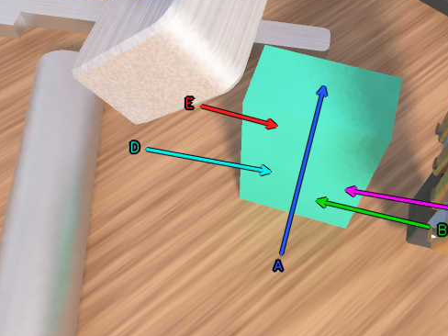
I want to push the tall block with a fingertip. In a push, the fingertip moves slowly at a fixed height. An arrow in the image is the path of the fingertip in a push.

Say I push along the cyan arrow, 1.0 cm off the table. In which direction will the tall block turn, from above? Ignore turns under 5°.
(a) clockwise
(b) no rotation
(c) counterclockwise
b
